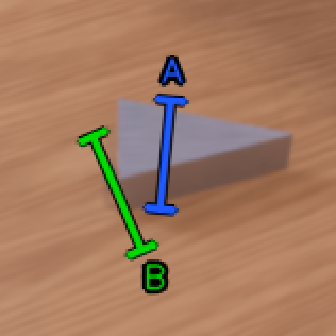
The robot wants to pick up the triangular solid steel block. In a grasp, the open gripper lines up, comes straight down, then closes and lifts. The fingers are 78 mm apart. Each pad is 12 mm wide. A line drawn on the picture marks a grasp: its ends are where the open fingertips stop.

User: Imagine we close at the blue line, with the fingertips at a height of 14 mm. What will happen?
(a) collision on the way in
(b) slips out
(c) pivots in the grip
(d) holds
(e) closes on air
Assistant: d
